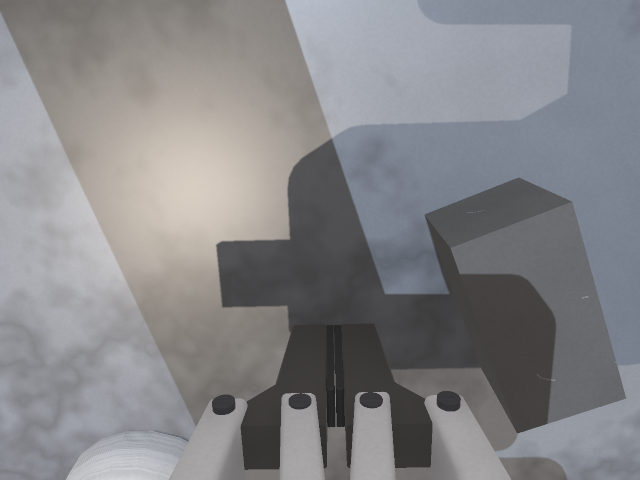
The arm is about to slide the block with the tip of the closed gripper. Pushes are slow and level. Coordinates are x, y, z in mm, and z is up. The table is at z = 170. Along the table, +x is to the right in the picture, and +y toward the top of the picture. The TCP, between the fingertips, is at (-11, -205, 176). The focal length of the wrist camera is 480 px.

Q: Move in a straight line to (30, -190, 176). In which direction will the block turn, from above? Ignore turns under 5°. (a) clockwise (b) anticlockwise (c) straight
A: c
